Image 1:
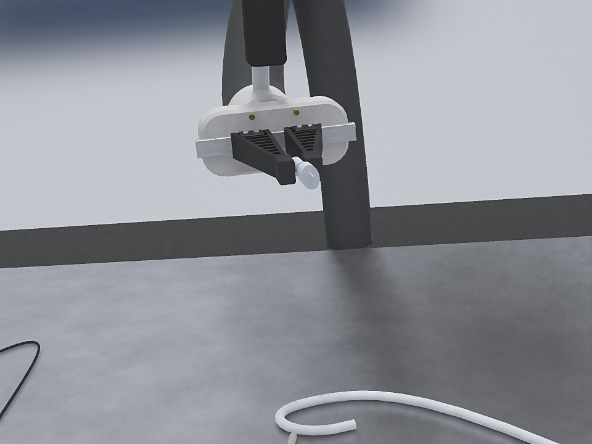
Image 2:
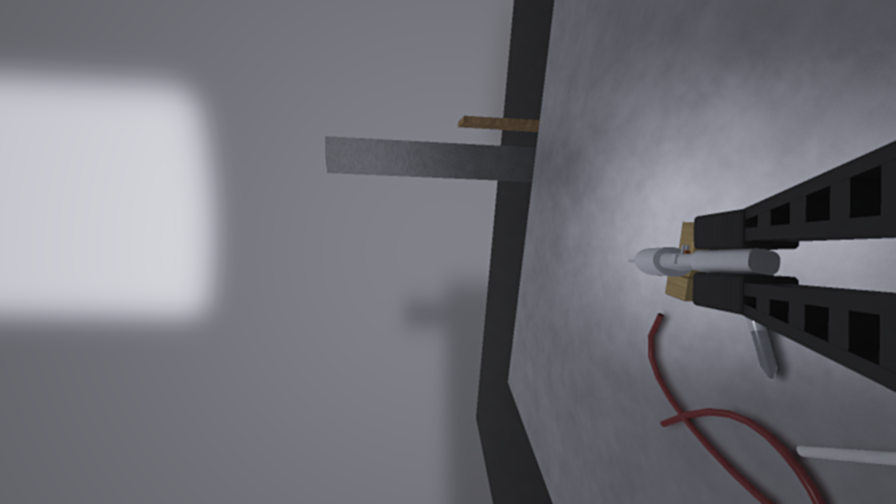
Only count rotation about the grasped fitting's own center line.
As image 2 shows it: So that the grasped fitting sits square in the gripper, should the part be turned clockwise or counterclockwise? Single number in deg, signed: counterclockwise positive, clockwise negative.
+10
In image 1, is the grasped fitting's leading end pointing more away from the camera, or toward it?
toward
